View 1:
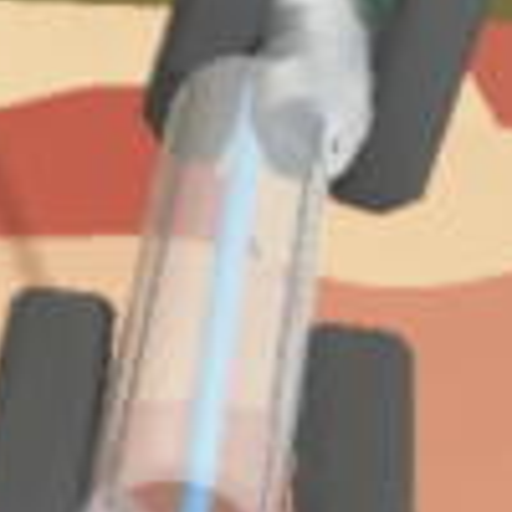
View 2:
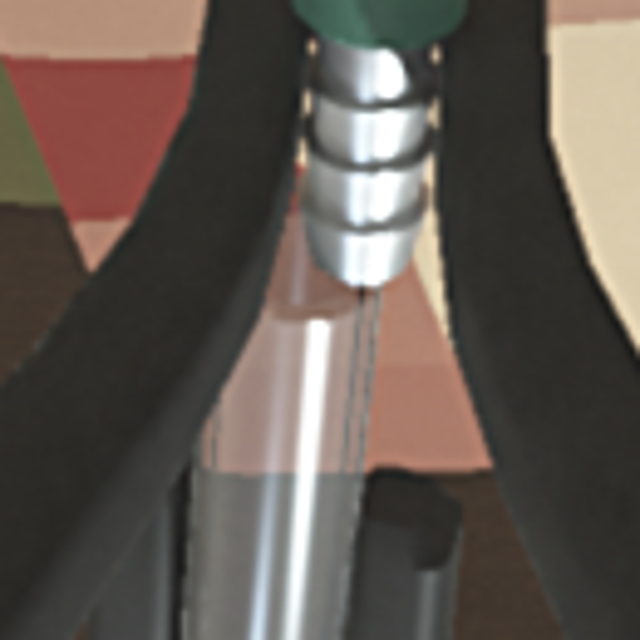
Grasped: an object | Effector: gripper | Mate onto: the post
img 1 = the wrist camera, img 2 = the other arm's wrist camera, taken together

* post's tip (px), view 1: [307, 140]
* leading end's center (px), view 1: [252, 125]
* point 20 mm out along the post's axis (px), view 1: [295, 303]
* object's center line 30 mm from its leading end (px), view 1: [200, 419]
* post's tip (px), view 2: [359, 248]
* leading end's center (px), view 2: [297, 253]
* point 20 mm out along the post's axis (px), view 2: [340, 515]
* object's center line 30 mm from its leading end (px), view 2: [265, 609]
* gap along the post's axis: 0.6 mm
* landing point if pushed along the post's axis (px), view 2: [297, 245]
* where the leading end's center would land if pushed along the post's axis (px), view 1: [252, 120]
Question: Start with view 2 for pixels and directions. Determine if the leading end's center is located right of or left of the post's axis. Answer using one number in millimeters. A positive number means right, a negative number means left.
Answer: -3.6
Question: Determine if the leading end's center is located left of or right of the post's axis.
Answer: left
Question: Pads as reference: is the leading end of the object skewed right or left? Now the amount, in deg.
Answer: right, 2 degrees
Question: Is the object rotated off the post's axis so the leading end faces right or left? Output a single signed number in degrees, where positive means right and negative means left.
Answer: 1
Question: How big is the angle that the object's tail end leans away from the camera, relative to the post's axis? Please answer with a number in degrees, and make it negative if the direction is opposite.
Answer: 5
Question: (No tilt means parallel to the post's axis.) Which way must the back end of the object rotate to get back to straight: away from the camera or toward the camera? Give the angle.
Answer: Toward the camera, 5°
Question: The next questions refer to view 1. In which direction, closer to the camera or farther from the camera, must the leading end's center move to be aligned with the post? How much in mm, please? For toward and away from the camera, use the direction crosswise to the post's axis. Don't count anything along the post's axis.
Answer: farther, 1.0 mm
